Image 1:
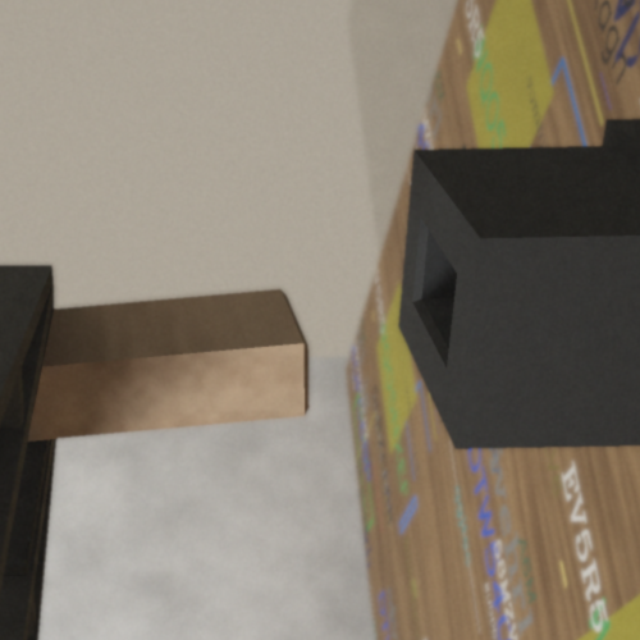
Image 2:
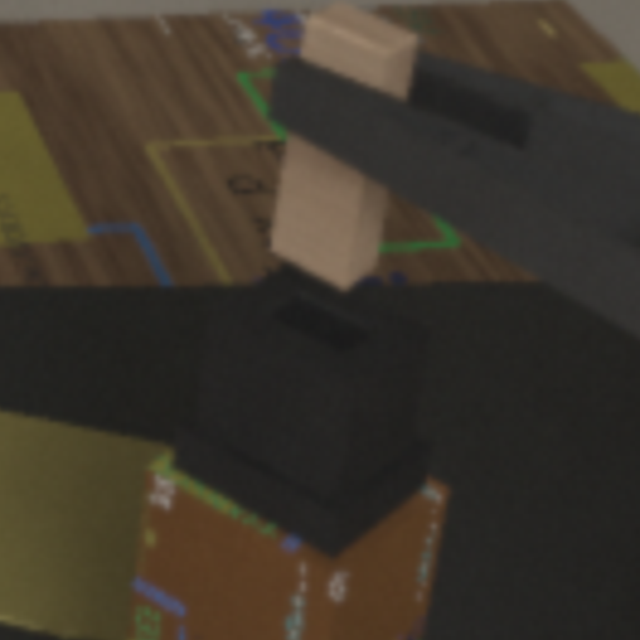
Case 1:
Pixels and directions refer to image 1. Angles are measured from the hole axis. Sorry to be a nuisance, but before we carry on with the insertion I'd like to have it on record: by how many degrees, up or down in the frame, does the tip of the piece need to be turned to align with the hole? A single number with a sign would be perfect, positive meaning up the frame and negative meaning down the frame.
-4°
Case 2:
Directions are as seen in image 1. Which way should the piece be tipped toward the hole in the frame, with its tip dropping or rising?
dropping
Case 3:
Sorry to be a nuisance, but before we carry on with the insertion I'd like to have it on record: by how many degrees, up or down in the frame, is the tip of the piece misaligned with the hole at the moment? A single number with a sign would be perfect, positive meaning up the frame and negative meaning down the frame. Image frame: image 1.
+4°
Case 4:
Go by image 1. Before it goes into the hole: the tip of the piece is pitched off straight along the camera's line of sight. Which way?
Away from the lens
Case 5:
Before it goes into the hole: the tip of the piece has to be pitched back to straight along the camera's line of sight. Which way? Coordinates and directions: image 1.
Toward the lens
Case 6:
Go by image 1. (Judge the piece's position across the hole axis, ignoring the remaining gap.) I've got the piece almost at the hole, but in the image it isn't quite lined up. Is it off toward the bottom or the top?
bottom
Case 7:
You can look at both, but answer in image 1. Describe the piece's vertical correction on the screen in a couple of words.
Move it up
